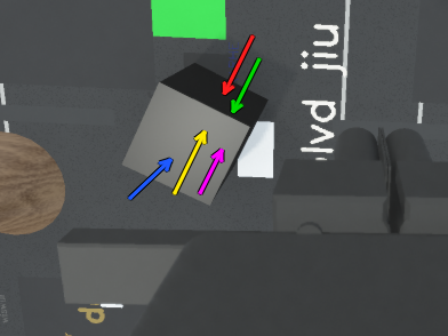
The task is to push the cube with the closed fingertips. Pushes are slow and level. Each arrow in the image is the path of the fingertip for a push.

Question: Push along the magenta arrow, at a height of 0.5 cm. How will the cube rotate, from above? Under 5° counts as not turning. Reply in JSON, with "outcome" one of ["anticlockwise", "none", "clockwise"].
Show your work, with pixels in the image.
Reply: The push goes from [200, 192] to [221, 150].
In the image, it goes mostly up.
The center of mass is at [201, 129]. Projected to the push's height, it's at [212, 117].
The push's line passes right of the center of mass.
Pushing up, right of the center of mass, turns it counterclockwise.
Answer: {"outcome": "anticlockwise"}
